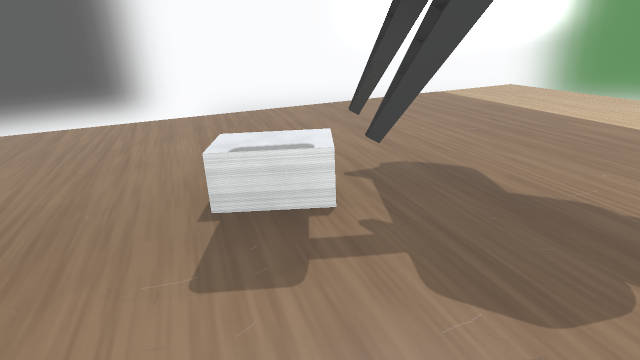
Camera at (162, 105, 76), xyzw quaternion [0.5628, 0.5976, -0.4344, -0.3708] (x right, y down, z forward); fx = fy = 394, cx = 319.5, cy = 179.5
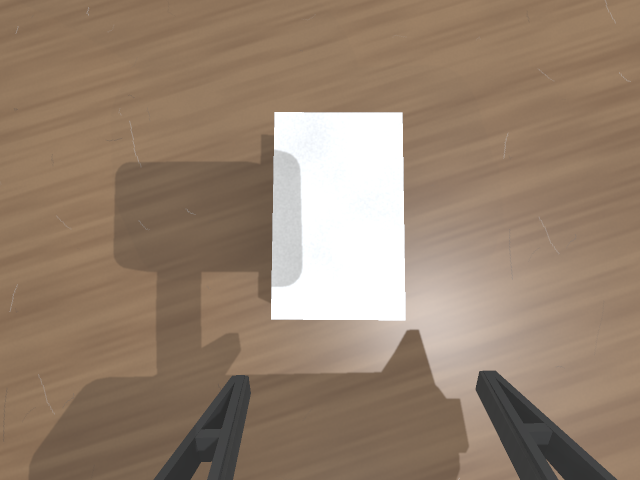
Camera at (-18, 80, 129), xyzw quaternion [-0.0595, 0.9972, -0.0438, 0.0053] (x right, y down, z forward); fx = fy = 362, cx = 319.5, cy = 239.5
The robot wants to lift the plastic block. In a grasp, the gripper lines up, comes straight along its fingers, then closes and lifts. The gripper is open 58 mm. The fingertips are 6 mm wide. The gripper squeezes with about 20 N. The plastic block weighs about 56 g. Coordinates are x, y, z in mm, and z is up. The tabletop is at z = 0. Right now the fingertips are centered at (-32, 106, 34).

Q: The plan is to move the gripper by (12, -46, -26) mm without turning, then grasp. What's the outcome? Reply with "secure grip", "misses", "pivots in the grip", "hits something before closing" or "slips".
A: secure grip
